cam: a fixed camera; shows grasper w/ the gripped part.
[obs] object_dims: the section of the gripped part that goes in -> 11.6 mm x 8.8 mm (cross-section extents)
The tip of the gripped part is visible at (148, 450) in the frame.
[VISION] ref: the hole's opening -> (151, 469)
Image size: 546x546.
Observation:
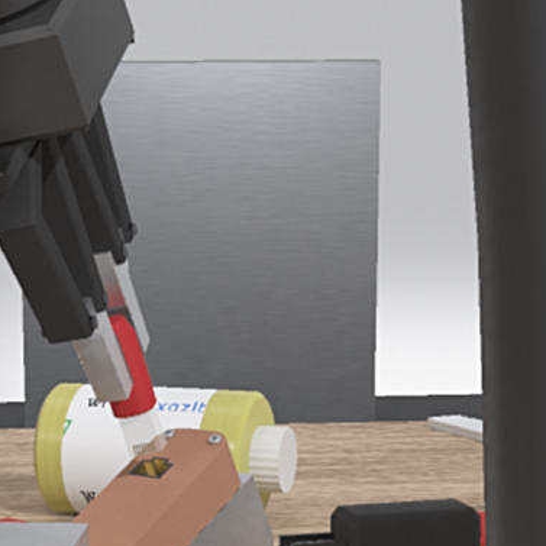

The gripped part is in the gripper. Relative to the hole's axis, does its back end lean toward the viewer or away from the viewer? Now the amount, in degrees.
13 deg away
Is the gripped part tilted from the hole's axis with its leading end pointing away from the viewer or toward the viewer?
toward
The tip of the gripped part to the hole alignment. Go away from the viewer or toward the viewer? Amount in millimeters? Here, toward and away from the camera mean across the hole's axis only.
7 mm away
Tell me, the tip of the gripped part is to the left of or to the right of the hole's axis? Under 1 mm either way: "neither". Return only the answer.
right
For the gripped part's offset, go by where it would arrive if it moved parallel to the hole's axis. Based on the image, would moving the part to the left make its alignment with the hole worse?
No
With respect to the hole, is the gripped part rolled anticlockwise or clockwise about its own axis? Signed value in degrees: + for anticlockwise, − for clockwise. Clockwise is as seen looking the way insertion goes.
24
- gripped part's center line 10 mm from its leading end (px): (140, 423)
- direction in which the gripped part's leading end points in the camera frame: [0.29, 0.89, 0.34]
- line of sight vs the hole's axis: 59 deg
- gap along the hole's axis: 11 mm
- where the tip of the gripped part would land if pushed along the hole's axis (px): (158, 477)
